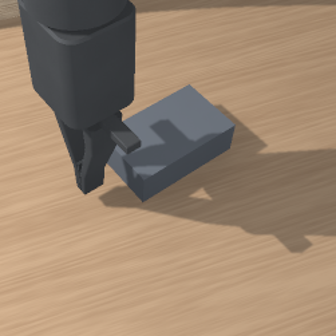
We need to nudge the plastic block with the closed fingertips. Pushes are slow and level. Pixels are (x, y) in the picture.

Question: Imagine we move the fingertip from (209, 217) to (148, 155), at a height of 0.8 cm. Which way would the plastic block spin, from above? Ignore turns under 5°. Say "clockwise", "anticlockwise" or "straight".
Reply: clockwise
